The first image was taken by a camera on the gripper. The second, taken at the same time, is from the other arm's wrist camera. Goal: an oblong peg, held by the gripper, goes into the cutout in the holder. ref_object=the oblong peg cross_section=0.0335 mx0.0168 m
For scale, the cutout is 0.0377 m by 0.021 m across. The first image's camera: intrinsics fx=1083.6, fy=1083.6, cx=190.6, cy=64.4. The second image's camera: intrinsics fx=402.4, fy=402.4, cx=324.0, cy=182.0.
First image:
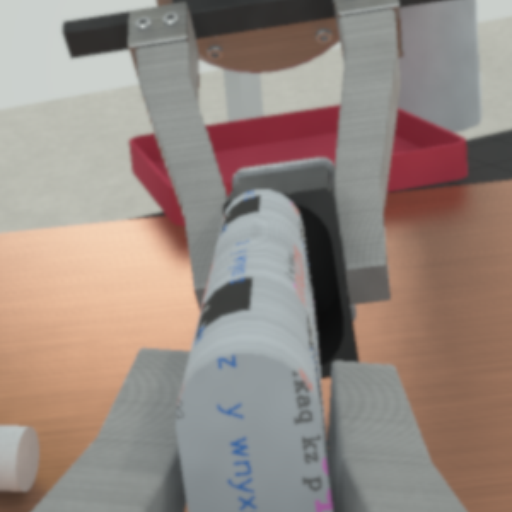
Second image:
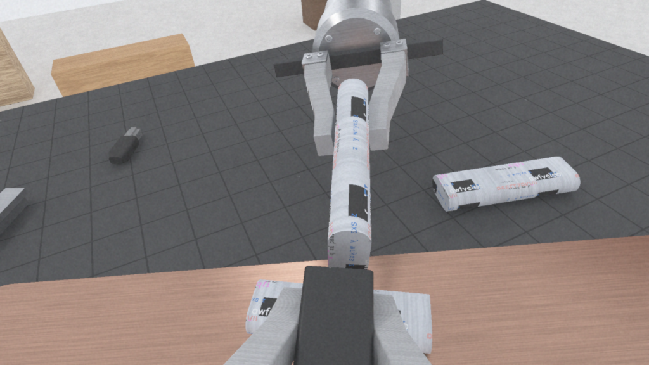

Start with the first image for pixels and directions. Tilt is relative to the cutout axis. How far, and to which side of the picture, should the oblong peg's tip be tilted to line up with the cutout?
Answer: 1.5° to the right
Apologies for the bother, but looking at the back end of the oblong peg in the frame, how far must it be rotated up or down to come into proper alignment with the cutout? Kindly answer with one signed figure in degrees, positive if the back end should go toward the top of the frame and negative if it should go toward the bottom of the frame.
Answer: +3.9°
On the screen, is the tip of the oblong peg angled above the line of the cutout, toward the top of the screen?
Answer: Yes
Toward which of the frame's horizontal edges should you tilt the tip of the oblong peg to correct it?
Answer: Toward the bottom edge
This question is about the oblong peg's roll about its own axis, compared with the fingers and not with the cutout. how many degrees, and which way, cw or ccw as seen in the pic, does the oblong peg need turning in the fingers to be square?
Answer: 10.6° cw
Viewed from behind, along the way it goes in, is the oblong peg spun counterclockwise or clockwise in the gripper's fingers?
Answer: counterclockwise
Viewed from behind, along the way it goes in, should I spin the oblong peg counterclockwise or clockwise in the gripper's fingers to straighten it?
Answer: clockwise
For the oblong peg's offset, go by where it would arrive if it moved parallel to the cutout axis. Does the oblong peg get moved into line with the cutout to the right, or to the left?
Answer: right
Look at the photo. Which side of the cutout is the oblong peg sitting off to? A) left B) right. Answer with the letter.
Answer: A
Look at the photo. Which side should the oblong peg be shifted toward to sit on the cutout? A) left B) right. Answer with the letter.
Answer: B
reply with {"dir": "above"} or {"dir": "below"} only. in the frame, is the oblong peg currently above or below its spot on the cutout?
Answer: {"dir": "above"}
